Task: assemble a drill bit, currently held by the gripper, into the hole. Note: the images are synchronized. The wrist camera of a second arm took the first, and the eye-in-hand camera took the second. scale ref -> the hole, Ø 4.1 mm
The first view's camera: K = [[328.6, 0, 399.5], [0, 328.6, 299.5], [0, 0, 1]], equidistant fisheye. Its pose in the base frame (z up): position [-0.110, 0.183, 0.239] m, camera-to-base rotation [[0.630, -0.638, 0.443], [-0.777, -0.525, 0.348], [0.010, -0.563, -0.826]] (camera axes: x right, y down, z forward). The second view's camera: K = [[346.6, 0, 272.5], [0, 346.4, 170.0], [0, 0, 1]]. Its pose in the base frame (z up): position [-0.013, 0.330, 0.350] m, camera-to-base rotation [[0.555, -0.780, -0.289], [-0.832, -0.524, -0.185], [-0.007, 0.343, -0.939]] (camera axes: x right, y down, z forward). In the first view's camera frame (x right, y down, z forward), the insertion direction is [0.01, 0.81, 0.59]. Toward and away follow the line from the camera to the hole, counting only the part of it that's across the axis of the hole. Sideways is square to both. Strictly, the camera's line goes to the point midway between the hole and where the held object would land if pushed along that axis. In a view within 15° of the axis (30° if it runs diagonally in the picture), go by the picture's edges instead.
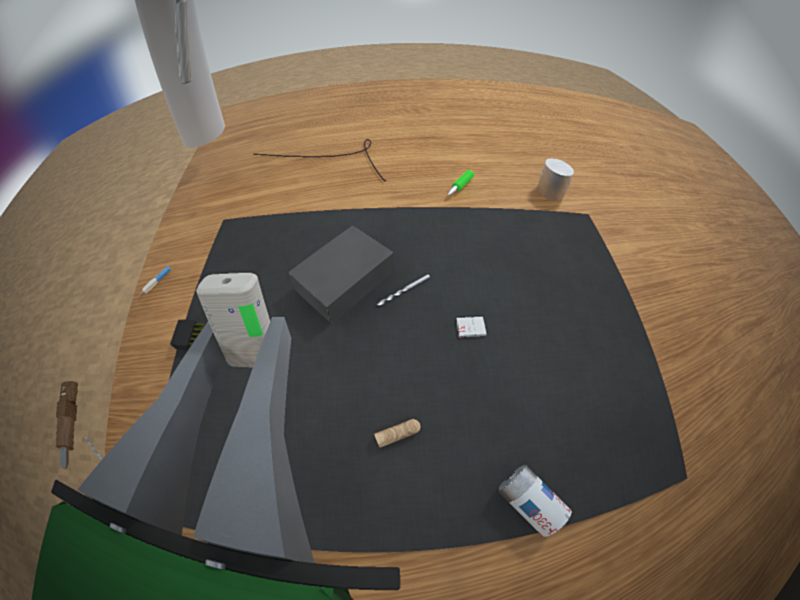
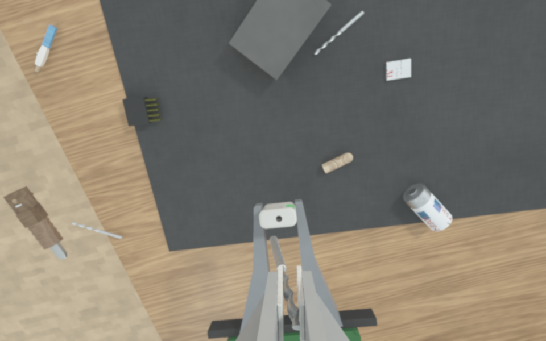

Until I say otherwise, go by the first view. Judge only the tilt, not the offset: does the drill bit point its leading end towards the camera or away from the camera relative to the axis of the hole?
Away

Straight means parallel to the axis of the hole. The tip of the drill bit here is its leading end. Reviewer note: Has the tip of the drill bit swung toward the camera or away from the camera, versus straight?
The tip has swung 17° away from the camera.

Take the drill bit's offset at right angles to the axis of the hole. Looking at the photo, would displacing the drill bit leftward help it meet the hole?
Yes

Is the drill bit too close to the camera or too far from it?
Too far

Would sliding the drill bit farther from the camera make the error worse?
Yes
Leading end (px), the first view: (186, 82)
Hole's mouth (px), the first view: (226, 280)
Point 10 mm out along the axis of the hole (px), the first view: (218, 256)
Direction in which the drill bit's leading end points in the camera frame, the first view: [-0.15, 0.63, 0.77]
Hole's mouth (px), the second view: (279, 218)
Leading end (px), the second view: (273, 239)
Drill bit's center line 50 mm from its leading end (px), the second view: (293, 313)
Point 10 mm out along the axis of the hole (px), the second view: (278, 221)
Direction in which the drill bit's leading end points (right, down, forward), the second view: [-0.12, -0.25, 0.96]
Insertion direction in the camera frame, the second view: [0.05, -0.01, 1.00]
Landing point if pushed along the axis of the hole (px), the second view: (279, 216)
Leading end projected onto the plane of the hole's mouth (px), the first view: (228, 278)

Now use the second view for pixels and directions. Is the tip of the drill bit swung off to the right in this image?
No.

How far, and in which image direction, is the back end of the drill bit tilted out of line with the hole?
10° to the right
